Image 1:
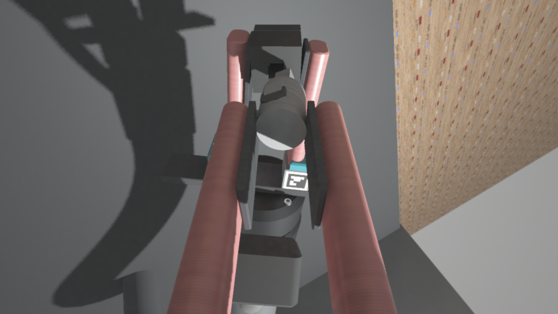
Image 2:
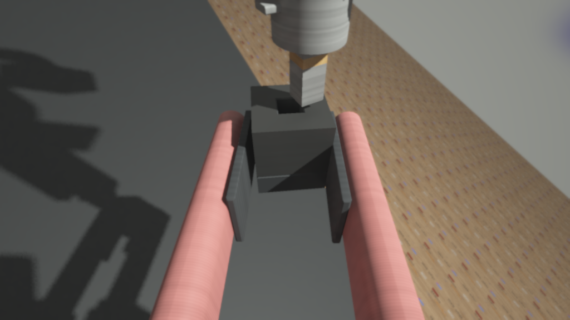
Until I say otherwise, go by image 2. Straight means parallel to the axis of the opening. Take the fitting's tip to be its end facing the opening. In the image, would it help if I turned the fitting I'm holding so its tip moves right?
No

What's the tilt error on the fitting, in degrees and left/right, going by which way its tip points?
2° right

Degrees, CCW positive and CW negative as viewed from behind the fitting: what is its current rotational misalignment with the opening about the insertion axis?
22°

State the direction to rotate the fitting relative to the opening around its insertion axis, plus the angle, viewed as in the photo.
clockwise, 22°

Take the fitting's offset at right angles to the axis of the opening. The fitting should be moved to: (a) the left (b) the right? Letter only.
a

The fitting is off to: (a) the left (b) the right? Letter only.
b

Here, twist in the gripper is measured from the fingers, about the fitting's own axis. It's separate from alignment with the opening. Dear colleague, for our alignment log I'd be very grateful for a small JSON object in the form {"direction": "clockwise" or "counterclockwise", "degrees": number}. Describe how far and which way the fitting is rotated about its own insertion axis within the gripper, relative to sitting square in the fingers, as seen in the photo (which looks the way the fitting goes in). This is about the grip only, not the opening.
{"direction": "counterclockwise", "degrees": 22}
